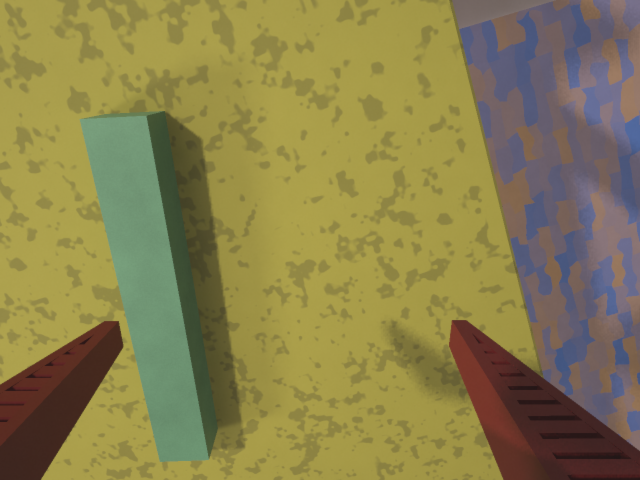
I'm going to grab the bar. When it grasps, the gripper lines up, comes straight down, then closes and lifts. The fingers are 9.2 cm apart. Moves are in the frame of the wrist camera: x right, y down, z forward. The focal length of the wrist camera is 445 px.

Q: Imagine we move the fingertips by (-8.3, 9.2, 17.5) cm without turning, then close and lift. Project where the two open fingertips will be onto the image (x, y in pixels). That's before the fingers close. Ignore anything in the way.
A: (114, 415) and (251, 414)

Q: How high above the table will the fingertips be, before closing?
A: 0.6 cm

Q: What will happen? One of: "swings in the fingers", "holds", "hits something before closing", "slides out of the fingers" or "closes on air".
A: holds

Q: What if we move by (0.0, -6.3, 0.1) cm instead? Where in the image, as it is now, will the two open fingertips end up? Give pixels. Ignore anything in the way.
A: (123, 111) and (448, 109)

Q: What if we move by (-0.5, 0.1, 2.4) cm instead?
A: (140, 321) and (415, 320)

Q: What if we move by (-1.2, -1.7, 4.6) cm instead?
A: (144, 263) and (384, 262)

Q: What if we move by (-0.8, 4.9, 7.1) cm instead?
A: (174, 411) and (383, 411)

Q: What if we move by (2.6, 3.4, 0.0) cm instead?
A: (215, 453) and (544, 453)

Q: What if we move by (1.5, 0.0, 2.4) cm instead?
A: (198, 318) and (473, 317)

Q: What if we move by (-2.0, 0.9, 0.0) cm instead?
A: (49, 365) and (378, 364)

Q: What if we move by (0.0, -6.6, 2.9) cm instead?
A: (159, 125) and (425, 124)
